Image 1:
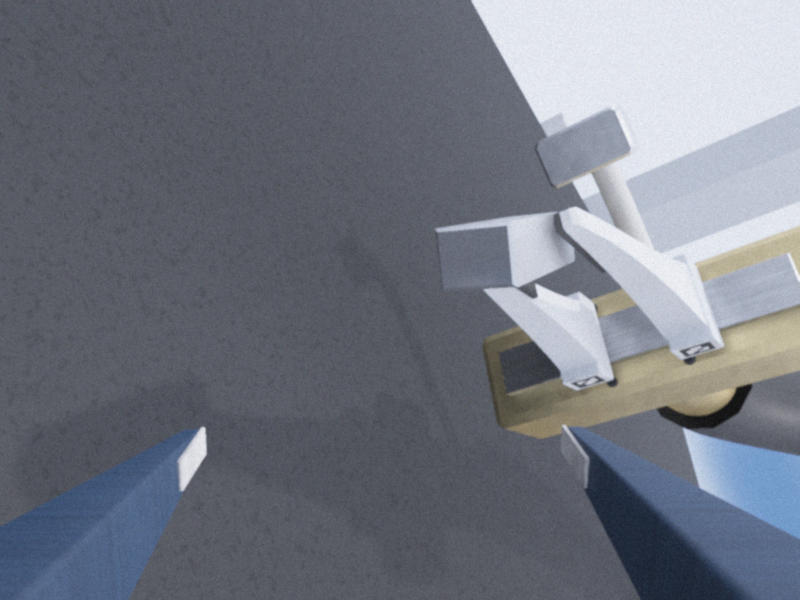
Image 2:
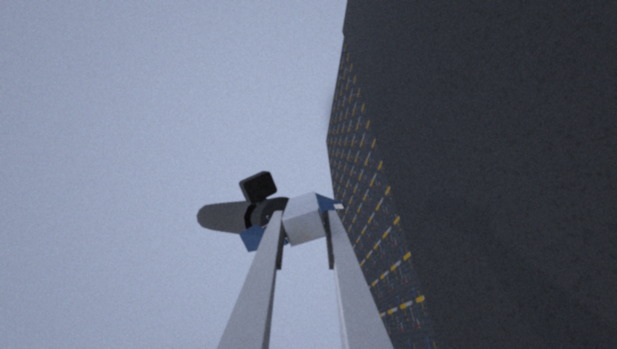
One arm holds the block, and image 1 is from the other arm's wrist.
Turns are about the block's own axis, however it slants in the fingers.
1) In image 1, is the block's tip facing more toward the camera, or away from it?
toward

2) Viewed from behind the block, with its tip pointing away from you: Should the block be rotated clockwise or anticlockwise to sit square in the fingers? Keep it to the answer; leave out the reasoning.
clockwise

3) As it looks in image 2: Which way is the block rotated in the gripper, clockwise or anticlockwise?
anticlockwise
